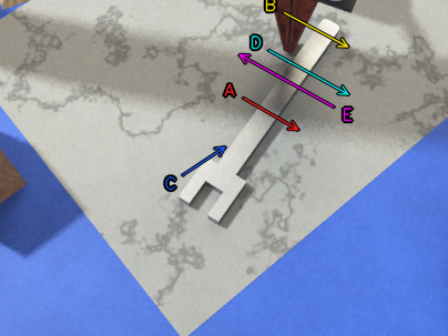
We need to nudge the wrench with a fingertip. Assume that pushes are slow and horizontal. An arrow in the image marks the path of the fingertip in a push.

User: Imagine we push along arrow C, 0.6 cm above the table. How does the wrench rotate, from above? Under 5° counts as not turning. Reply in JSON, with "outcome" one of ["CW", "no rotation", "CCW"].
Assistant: {"outcome": "no rotation"}
